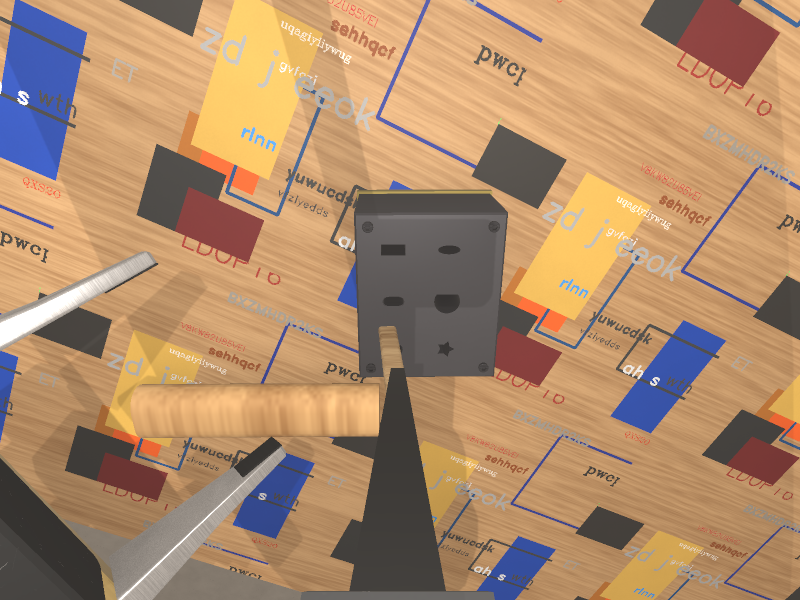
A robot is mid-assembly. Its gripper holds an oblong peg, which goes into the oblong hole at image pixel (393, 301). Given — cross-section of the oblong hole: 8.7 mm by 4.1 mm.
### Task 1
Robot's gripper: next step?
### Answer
Tilt the oblong peg's back end 4 degrees left, pivoting on its tip. Shift the oblong peg 2.7 mm right and 9.3 mm towards the camera. Then guide it straight in.

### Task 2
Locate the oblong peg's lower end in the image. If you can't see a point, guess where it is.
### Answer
(387, 329)

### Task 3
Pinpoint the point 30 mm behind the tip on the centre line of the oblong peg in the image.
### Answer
(392, 363)

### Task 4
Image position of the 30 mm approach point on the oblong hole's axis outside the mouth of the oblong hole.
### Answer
(394, 332)

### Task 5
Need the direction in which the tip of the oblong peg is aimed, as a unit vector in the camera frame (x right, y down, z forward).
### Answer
[-0.08, -0.37, 0.92]

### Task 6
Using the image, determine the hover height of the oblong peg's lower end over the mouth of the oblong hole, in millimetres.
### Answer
7.4 mm

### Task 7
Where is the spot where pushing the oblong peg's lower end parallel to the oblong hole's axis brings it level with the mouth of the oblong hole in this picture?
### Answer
(387, 321)

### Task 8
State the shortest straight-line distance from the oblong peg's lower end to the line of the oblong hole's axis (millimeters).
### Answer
9.7 mm
